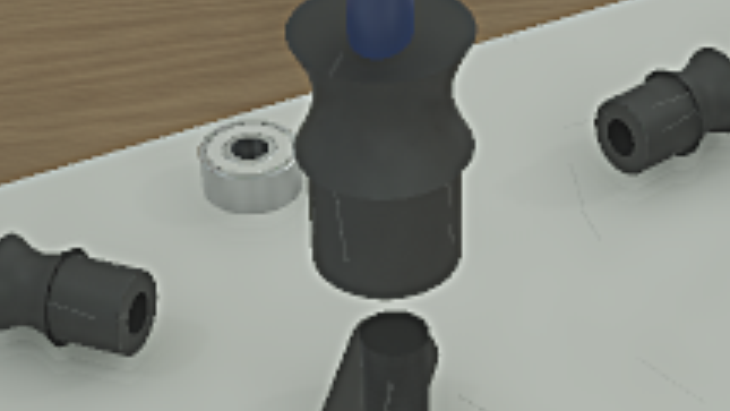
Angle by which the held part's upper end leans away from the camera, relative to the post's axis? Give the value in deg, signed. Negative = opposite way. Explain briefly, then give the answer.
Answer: Bottom at [386, 253]
30 mm back along its center line: [380, 29]
If it were straight, that would be at [380, 29]
The difference has a component of 0.0 px toward the camera
At about 5.05 px/mm, that's 0.0 / 5.05 = 0.0 mm
Its upper end leans asin(0.0 / 30) = 0° that way
So: 0

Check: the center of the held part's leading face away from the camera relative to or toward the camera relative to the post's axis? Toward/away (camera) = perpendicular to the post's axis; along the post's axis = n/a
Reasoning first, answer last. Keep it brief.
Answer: Bottom at [386, 253], post at [394, 332]
Gap along the axis ≈ 10.4 mm
Pushed straight on, it lands at [388, 321]
Its miss has a component of 11.8 px away from the camera
Scale that way ≈ 5.33 px/mm
Offset = 11.8 / 5.33 = 2.2 mm
So: away
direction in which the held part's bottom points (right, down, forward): [0.01, 0.69, 0.73]
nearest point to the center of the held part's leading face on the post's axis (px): [392, 265]
